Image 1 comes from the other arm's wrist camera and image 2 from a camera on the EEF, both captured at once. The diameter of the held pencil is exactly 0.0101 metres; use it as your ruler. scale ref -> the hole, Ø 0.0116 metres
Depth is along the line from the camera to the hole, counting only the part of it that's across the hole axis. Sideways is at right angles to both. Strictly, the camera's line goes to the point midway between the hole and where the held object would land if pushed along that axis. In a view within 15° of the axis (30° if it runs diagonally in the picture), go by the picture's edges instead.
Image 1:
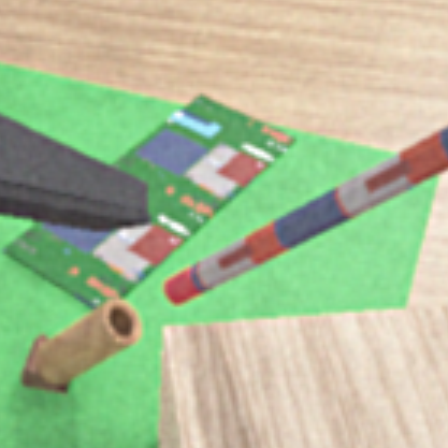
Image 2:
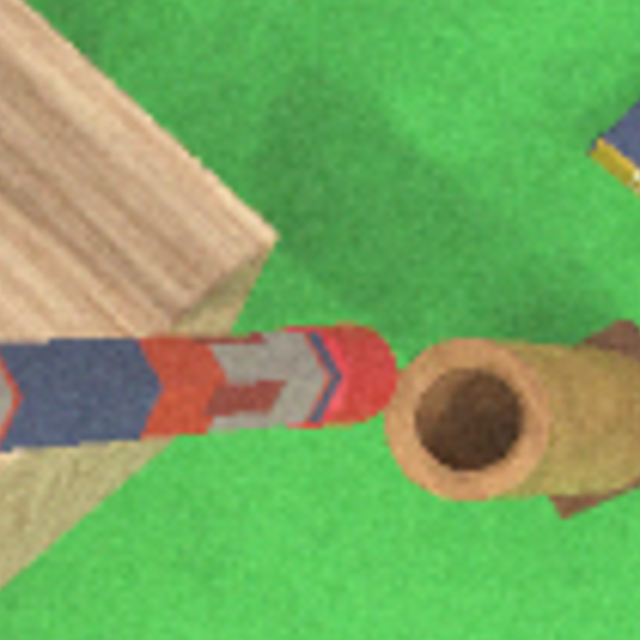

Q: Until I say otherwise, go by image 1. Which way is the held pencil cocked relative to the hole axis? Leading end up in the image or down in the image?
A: Up
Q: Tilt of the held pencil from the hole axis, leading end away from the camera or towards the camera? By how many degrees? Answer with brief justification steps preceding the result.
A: If it were straight, the held pencil would be seen about 52° from end-on
It's seen about 55° from end-on
Its back end leans 55 - 52 = 3° away from the camera, so its leading end points towards the camera
So: Towards, 3°
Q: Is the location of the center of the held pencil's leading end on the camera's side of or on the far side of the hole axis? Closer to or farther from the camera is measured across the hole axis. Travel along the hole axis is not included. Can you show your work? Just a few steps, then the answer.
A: Image 1: leading end at (171, 293), hole at (123, 321)
Image 2: leading end at (354, 374), hole at (463, 419)
Let g be the gap along the axis, d the offset away from image 1's camera, and s the offset downward in image 1
s ≈ 0.5 mm
In image 1 it looks 18.1 mm out along the axis: 0.74 g + 0.67 d = 18.1
In image 2 it looks -4.4 mm across the axis (down is positive): 1.0 d = -4.4
Solving: g = 28.4 mm, d = -4.4 mm
So: Camera's side
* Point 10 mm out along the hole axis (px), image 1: (141, 310)
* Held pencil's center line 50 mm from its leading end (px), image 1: (298, 226)
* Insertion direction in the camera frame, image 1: [-0.63, 0.34, 0.70]
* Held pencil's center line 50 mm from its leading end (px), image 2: (76, 391)
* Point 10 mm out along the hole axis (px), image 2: (428, 419)
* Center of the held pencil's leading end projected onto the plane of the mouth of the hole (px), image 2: (460, 379)
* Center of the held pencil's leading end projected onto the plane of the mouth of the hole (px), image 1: (116, 326)
